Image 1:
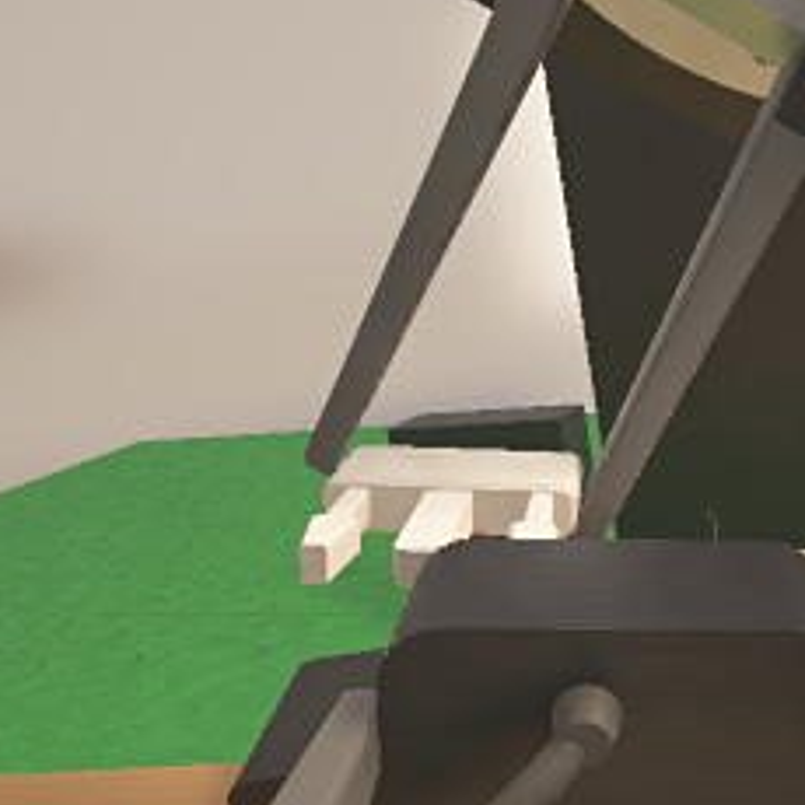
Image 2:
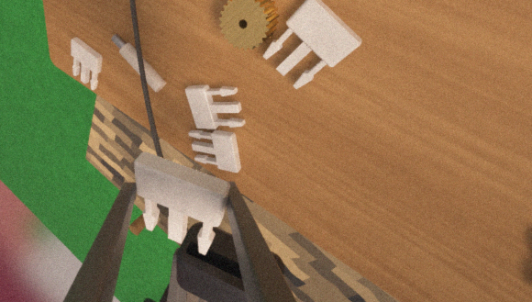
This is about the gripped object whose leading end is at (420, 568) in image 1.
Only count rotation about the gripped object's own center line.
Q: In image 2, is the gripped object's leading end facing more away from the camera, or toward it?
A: Away
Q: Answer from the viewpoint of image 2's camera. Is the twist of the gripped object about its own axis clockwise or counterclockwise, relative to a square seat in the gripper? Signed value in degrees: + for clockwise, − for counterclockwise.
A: 25
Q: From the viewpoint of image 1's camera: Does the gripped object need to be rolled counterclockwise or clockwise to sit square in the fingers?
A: Clockwise
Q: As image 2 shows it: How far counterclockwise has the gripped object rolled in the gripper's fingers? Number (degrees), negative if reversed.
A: -25
